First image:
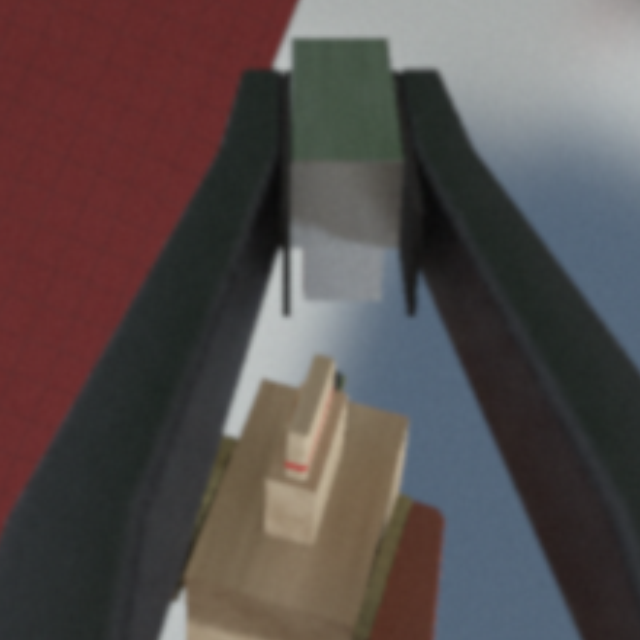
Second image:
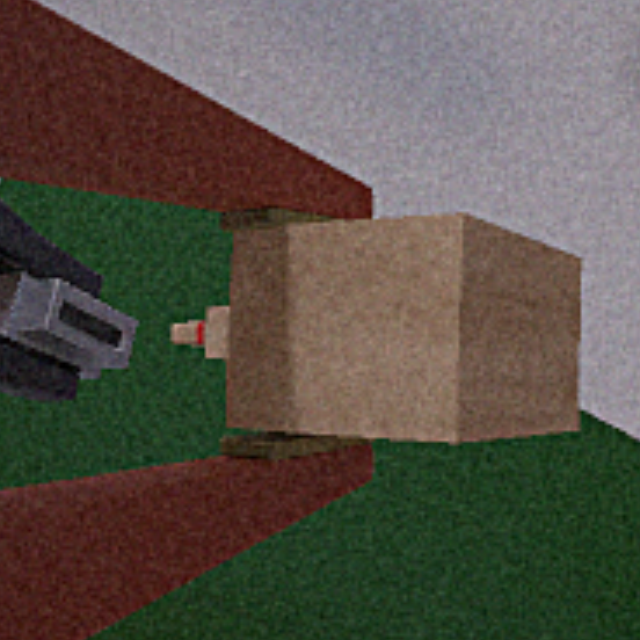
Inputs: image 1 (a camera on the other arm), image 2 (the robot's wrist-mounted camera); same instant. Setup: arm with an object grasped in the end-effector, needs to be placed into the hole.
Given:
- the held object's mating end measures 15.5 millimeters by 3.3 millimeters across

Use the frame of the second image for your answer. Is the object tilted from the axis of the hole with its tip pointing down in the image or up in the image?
up
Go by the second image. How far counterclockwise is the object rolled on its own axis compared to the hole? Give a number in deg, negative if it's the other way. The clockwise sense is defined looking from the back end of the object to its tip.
17
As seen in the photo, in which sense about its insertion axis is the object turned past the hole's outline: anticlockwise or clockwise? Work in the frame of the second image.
anticlockwise
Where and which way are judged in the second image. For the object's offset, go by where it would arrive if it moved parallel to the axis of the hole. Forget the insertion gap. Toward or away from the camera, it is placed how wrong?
Too much toward the camera
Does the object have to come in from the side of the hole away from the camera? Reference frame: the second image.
No
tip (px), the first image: x=311, y=393
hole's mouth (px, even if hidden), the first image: x=338, y=240
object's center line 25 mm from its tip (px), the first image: x=304, y=496
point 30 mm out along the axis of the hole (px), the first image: x=334, y=389
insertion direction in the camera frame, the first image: [0.00, -0.83, -0.55]
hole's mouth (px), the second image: x=93, y=324
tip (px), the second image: x=204, y=336
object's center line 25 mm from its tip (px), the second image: x=321, y=336
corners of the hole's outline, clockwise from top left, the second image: x=65, y=299, x=125, y=330, x=121, y=349, x=60, y=319
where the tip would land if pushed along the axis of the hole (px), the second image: x=89, y=341
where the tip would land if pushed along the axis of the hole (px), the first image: x=314, y=240
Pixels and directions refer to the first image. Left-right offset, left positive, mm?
3.3 mm
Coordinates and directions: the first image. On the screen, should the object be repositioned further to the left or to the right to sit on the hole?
It should be repositioned further to the right.
